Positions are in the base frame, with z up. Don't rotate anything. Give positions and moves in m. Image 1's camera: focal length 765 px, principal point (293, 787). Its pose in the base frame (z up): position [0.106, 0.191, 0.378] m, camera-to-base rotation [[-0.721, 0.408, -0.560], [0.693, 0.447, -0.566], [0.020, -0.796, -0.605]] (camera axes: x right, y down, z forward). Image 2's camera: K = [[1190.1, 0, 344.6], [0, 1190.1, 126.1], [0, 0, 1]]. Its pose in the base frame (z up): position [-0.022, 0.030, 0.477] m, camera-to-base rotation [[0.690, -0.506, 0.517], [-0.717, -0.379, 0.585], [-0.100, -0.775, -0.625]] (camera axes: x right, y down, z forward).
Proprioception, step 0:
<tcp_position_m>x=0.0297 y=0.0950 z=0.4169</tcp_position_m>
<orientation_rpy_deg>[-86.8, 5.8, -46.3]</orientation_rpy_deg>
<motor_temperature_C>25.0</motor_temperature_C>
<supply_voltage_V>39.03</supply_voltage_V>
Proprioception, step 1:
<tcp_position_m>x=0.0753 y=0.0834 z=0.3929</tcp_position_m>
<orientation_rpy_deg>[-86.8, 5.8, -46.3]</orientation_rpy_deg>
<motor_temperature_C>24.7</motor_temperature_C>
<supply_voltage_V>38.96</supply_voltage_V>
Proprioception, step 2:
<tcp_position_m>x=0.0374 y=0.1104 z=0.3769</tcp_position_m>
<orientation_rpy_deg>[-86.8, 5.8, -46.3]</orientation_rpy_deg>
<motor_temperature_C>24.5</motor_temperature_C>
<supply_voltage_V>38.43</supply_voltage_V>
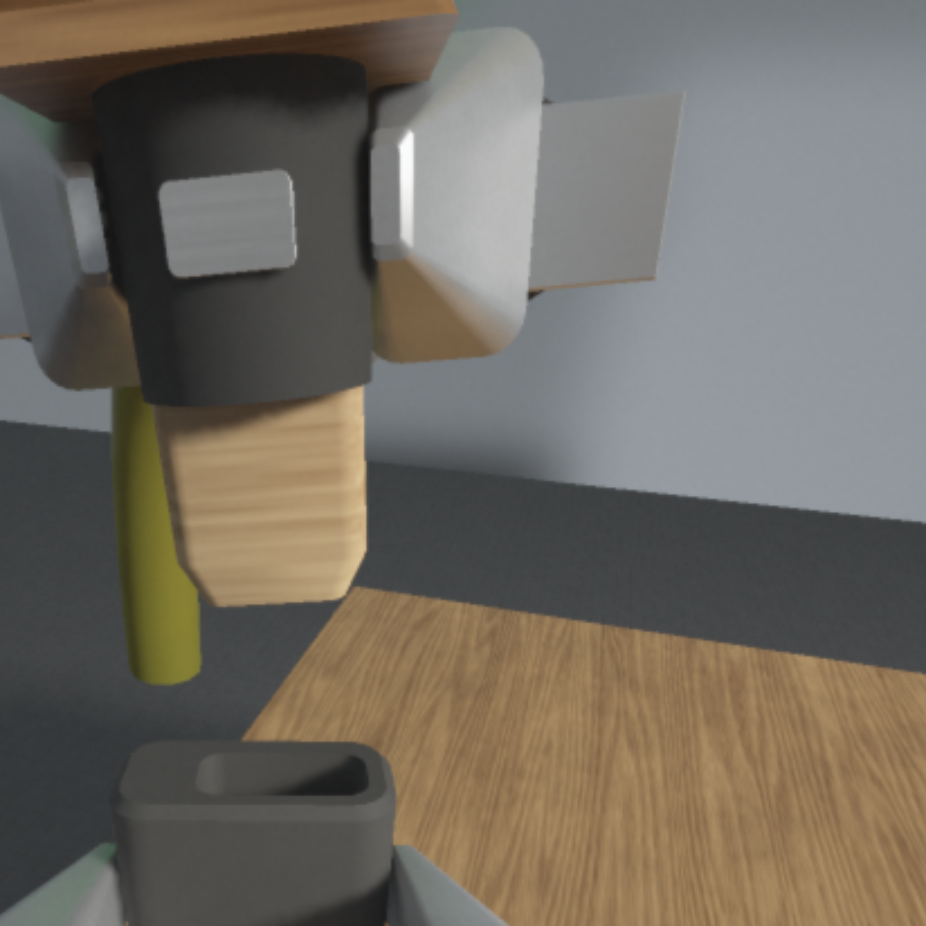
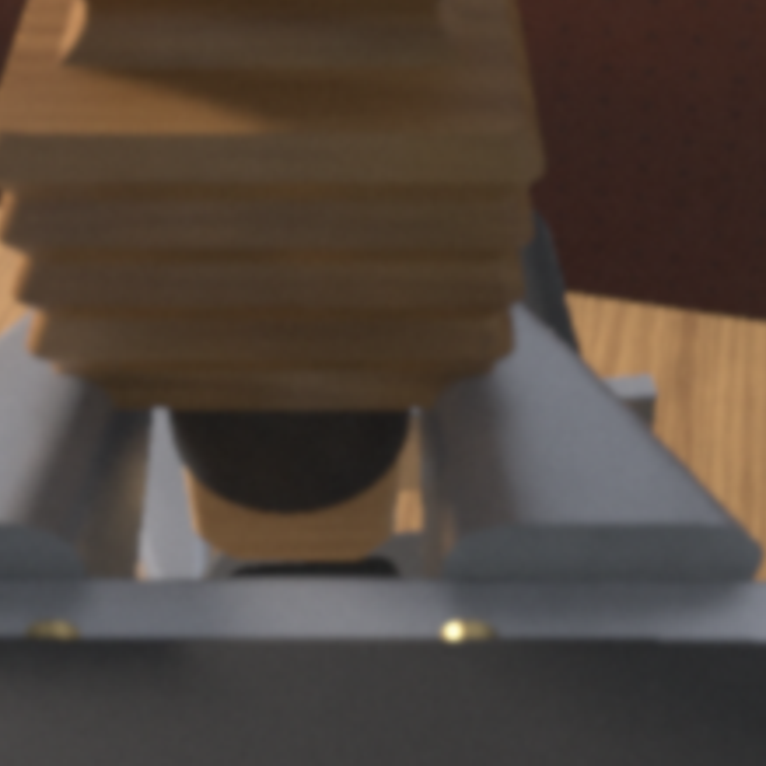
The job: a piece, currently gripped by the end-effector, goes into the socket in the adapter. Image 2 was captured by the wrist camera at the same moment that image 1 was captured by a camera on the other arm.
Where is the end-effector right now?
x=0.0374 y=0.1104 z=0.3769
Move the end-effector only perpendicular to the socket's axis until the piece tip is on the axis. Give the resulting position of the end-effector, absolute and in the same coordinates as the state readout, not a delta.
x=0.0386 y=0.1128 z=0.3772
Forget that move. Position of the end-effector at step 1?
x=0.0753 y=0.0834 z=0.3929
